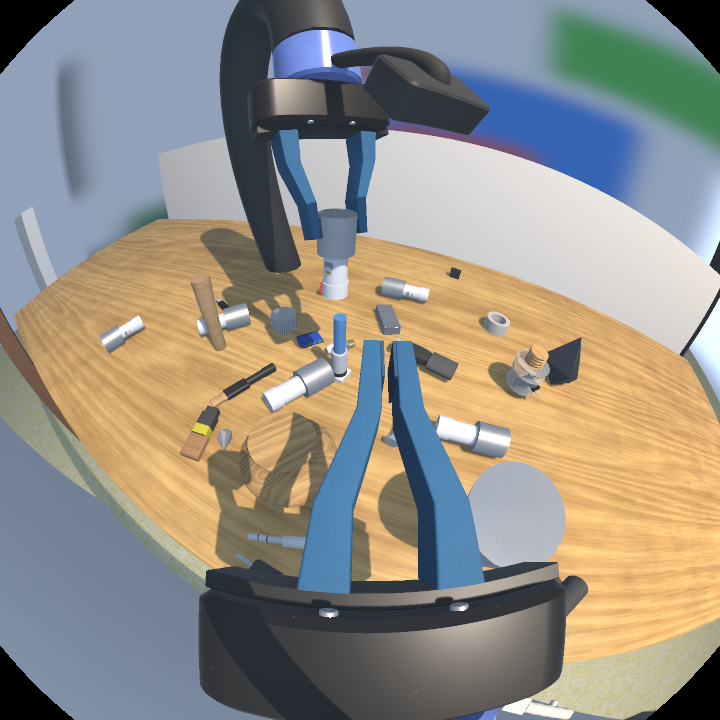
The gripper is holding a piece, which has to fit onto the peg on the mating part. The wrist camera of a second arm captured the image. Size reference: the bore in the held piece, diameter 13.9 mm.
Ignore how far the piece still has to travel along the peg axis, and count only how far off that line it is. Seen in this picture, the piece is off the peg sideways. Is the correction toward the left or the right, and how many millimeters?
Toward the right, 5.1 mm
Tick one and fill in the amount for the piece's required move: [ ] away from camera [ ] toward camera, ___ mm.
Away from camera, 2.6 mm
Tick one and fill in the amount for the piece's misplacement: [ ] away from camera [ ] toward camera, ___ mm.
Toward camera, 2.6 mm
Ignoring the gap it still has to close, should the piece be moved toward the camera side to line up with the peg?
No
